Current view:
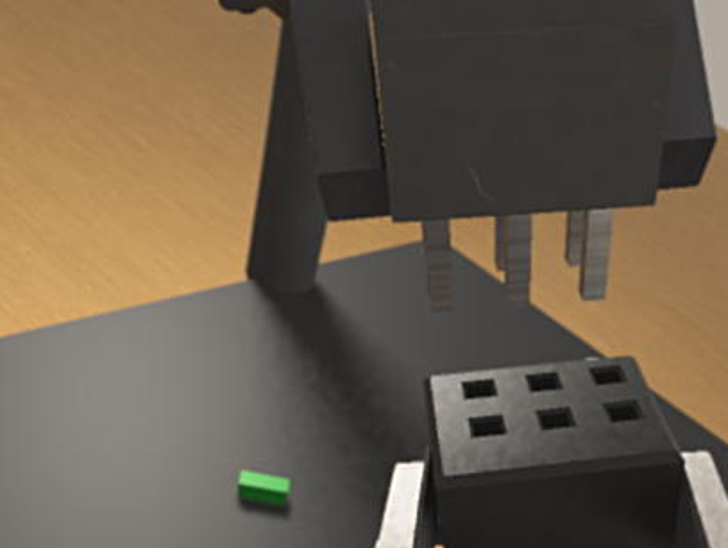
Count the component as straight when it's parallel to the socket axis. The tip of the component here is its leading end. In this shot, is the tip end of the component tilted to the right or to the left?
It's tilted to the left.
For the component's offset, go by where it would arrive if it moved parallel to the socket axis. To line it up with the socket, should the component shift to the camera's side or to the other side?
the camera's side
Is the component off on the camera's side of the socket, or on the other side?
the other side
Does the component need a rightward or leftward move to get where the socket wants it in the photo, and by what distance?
Rightward, 6.1 mm
